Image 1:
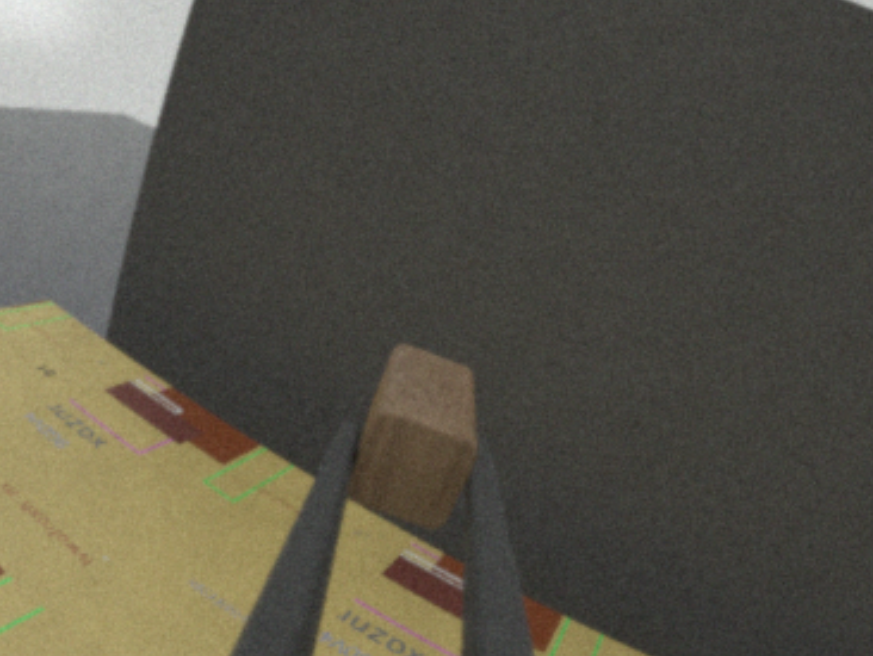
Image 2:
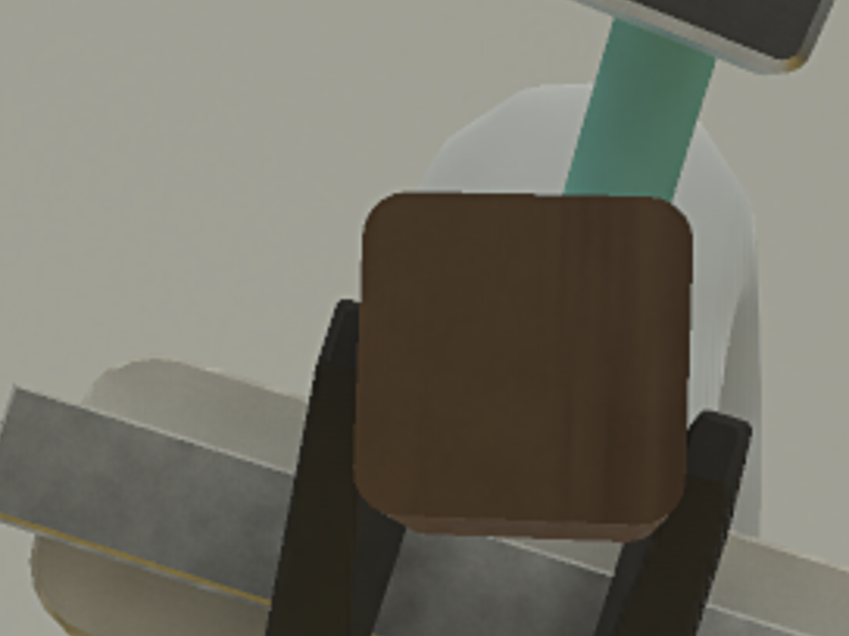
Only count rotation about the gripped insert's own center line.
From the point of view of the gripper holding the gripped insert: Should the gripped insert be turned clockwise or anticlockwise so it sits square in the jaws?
Anticlockwise
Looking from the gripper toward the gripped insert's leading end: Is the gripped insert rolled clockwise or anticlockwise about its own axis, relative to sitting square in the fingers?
Clockwise
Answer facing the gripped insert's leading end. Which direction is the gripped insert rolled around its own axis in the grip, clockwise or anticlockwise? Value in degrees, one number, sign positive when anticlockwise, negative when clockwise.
16
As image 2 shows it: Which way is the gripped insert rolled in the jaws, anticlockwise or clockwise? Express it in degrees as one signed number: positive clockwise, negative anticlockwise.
-16
